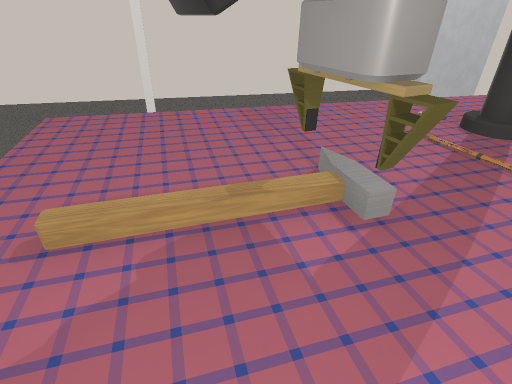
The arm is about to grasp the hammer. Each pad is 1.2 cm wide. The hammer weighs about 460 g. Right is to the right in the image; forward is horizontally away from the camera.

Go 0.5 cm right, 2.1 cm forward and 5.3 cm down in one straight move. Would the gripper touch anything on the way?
Yes.
